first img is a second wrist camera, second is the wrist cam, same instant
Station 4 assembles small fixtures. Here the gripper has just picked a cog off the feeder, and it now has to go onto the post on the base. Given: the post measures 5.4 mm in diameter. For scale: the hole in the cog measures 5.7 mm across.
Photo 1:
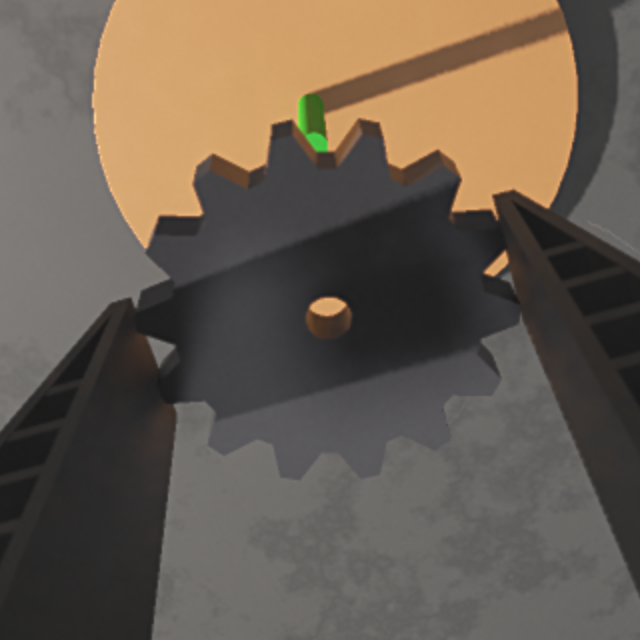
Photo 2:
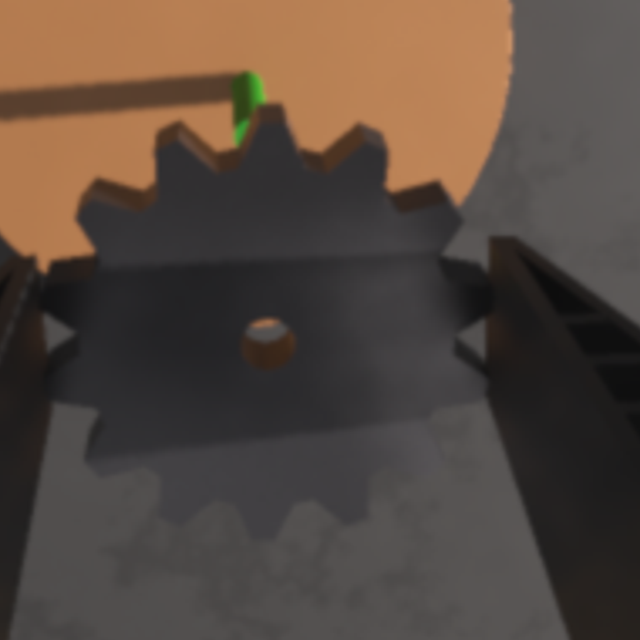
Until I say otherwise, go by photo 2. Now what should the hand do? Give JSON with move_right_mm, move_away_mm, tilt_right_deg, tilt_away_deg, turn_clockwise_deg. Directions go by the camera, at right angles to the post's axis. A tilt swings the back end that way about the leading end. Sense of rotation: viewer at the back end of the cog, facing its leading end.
{"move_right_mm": 0.1, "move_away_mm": 0.0, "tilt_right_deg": 0, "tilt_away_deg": 0, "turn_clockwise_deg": 0}
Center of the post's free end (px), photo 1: (313, 147)
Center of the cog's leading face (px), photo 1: (326, 295)
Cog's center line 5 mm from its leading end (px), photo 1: (328, 311)
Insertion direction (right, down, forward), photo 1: [-0.04, -0.40, 0.92]
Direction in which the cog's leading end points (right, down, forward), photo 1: [-0.04, -0.40, 0.91]
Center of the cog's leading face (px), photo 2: (265, 317)
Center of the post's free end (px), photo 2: (251, 136)
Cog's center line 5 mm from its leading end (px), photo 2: (267, 337)
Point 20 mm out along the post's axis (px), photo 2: (254, 178)
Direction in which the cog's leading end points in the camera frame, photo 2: [-0.04, -0.40, 0.92]
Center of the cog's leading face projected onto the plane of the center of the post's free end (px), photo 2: (250, 136)
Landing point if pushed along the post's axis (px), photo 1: (314, 147)
